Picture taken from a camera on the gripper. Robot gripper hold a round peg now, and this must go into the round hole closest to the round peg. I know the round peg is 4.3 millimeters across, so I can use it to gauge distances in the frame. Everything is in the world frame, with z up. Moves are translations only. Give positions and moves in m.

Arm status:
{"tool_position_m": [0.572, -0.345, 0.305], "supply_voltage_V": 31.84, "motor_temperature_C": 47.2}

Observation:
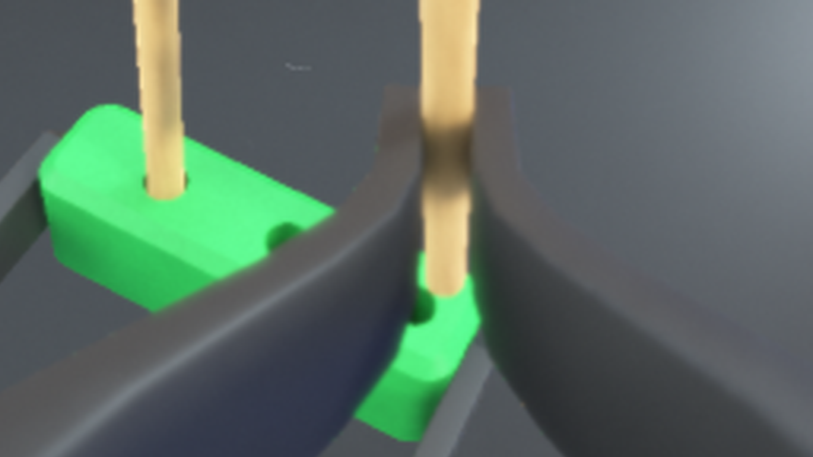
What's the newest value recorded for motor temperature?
47.2 C
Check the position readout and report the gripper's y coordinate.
-0.345
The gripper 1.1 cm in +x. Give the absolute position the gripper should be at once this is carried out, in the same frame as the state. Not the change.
[0.583, -0.345, 0.305]
